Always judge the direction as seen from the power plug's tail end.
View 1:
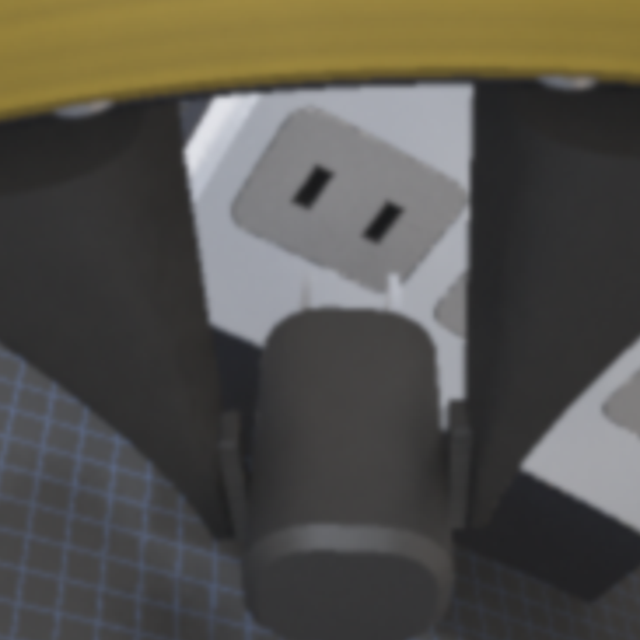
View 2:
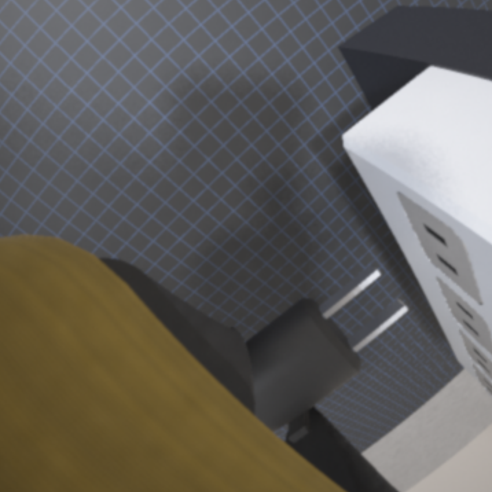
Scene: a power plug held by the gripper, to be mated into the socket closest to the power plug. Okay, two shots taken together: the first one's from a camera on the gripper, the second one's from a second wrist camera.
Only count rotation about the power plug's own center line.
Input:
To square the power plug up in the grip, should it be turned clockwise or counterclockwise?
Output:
Counterclockwise
